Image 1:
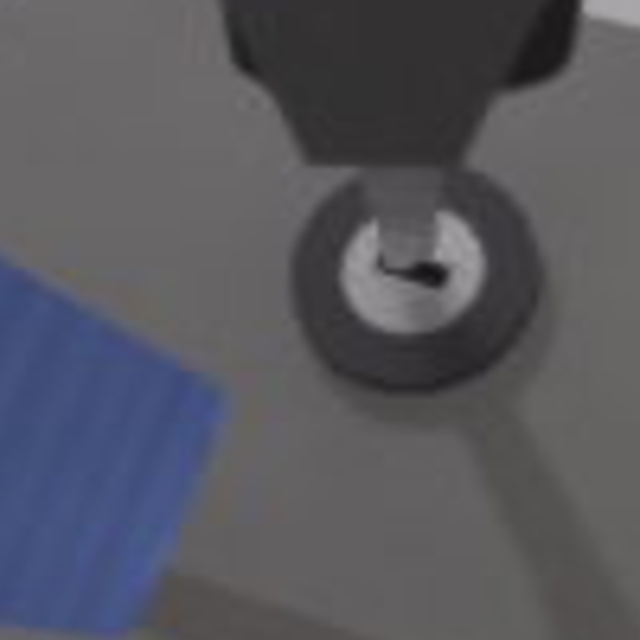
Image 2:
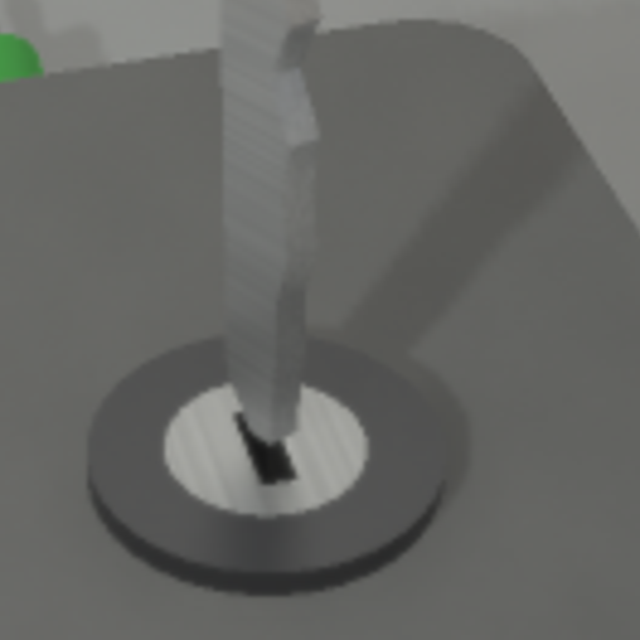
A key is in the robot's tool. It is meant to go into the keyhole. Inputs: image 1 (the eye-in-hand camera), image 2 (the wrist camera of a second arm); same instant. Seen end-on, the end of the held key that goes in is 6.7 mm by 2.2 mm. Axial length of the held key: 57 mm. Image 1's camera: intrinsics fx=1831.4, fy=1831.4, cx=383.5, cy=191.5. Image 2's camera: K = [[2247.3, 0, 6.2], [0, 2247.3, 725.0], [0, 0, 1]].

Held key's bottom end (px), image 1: (397,256)
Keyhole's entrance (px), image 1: (412,269)
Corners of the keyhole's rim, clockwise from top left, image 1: (381,247), (453,267), (444,291), (371,270)
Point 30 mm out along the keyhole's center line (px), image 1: (358,95)
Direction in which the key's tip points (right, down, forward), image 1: [0.00, 0.42, 0.91]
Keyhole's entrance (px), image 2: (265,446)
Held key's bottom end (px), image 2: (273,431)
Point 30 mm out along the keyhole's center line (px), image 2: (285,23)
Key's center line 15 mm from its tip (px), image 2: (272,210)
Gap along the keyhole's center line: 2.2 mm
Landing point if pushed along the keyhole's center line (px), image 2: (272,457)
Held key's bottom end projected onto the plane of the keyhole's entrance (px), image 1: (400,267)

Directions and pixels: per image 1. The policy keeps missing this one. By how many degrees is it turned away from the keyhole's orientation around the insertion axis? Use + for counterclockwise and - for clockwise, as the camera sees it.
21°

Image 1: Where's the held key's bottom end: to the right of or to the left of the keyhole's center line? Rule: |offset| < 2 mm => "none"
none

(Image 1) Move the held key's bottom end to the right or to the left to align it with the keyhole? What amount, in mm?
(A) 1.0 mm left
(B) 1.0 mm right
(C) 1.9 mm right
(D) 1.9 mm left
B

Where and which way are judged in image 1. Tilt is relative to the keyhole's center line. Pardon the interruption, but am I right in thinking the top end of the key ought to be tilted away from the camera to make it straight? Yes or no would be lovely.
Yes

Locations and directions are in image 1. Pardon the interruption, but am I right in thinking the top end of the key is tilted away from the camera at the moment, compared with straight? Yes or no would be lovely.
No

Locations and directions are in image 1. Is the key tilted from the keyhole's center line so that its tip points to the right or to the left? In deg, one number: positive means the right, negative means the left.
-7

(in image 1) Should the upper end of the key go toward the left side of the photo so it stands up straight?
Yes

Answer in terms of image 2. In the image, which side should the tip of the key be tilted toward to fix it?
Left

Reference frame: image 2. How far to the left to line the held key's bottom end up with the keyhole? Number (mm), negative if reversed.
0.5
